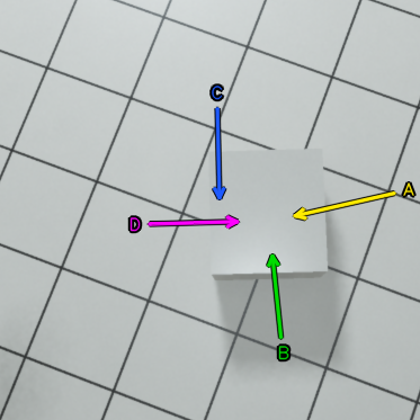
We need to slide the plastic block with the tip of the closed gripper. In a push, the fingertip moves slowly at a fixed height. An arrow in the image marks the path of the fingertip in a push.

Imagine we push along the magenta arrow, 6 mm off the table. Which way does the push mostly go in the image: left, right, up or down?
right

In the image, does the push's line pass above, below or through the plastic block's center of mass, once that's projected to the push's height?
Through it

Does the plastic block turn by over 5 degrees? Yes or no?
No
